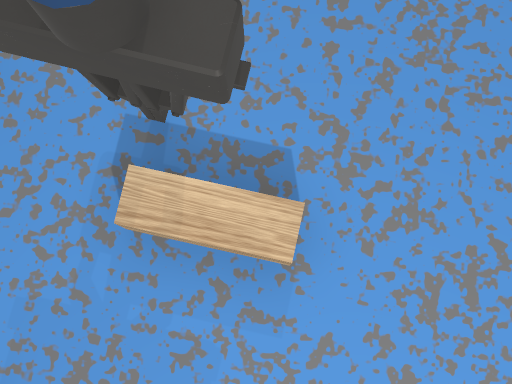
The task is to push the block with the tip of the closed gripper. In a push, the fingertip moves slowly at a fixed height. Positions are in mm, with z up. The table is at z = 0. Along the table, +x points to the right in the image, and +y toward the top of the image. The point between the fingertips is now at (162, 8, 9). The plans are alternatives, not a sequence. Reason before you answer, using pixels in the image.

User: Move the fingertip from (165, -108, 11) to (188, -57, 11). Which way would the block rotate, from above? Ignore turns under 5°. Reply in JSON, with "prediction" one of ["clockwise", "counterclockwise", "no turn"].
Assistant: Center of mass: (211, 216)
Path: (159, 285) to (195, 207)
Looking along the push, its line passes 13 mm left of the center of mass.
Pushing on the left turns it clockwise.
Answer: {"prediction": "clockwise"}

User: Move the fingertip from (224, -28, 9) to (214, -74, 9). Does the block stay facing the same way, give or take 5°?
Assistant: Center of mass: (211, 216)
Path: (251, 163) to (235, 232)
Looking along the push, its line passes 17 mm left of the center of mass.
Pushing on the left turns it clockwise.
Answer: No

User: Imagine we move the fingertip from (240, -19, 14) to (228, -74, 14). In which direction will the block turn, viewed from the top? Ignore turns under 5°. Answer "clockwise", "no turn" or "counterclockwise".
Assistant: Center of mass: (211, 216)
Path: (276, 148) to (257, 232)
Looking along the push, its line passes 30 mm left of the center of mass.
Pushing on the left turns it clockwise.
Answer: clockwise
